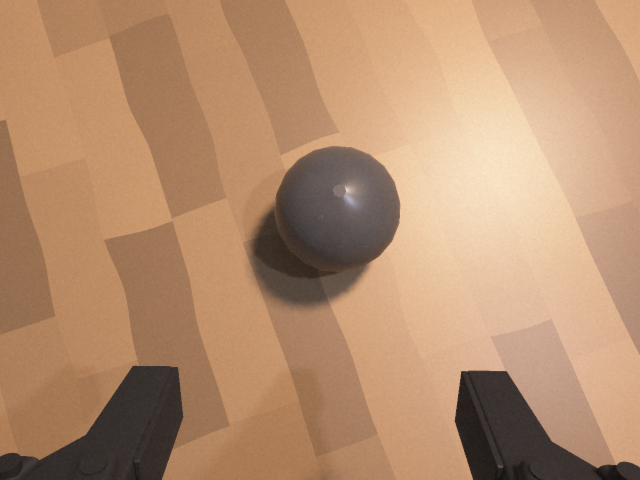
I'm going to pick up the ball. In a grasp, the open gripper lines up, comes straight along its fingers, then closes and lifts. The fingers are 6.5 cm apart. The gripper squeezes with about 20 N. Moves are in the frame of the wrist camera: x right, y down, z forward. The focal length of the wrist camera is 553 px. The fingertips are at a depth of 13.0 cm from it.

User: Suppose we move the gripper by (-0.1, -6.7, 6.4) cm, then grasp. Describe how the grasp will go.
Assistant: It slips out of the fingers as they lift.

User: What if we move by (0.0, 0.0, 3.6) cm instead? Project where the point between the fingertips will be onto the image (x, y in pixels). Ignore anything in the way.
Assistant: (319, 360)

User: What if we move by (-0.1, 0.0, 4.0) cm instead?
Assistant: (316, 357)
